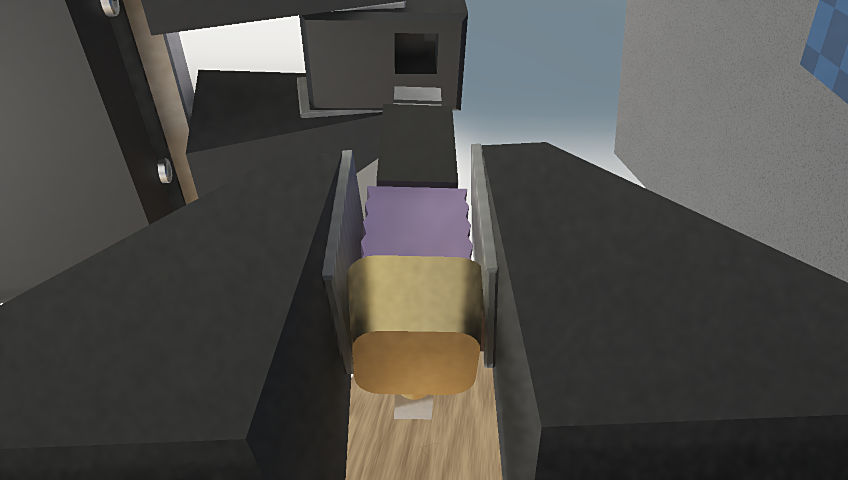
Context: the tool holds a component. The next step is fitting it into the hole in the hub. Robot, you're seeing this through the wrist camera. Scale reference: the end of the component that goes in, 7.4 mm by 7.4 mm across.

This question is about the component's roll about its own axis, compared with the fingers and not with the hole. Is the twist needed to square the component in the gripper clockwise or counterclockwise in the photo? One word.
counterclockwise

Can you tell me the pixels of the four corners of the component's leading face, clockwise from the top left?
(394, 85), (440, 86), (438, 126), (394, 125)

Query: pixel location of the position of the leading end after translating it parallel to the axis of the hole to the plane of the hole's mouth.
(412, 45)

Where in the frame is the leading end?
(417, 106)

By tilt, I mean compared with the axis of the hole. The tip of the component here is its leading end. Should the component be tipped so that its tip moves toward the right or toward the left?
Its tip should move toward the left.

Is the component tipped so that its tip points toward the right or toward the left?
Its tip points toward the right.

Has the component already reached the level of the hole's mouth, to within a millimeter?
no

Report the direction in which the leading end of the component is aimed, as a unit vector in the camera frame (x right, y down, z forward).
[-0.02, -0.66, 0.75]

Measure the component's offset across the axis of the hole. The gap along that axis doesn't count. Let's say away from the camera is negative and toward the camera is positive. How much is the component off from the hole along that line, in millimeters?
+1.8 mm

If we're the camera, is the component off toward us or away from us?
toward us

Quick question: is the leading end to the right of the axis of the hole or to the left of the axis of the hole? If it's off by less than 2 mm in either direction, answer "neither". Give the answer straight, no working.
neither

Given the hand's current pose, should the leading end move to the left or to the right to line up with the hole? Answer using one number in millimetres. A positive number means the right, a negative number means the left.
0.5

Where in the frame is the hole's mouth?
(416, 54)

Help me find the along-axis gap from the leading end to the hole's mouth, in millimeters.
23.0 mm

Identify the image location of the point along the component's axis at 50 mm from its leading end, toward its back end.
(415, 347)

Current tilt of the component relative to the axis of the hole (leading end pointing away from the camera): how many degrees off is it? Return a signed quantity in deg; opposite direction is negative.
1

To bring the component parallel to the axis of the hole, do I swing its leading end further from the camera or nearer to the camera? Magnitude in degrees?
nearer, 1°

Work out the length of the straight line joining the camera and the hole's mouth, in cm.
12.4 cm
